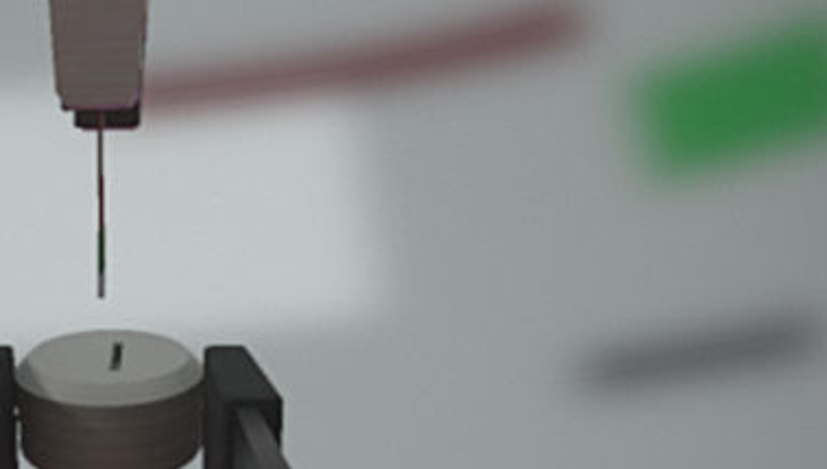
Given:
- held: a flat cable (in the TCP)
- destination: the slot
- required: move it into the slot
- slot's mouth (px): (116, 354)
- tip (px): (102, 289)
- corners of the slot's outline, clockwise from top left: (113, 341), (123, 341), (119, 369), (109, 369)
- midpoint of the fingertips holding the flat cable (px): (103, 119)
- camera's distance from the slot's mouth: 11.8 cm
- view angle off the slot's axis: 70 deg
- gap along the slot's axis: 10.1 mm
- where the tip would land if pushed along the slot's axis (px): (103, 346)
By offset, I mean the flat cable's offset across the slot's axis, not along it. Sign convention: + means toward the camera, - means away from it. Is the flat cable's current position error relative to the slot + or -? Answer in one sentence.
The error is -.
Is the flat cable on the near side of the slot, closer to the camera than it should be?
No
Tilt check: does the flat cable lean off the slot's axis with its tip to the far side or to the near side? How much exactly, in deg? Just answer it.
near side, 1 deg
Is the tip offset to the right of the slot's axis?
no
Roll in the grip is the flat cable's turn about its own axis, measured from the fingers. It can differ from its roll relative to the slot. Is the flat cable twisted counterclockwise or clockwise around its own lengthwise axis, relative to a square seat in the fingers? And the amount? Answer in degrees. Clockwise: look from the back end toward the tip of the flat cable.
counterclockwise, 3 deg
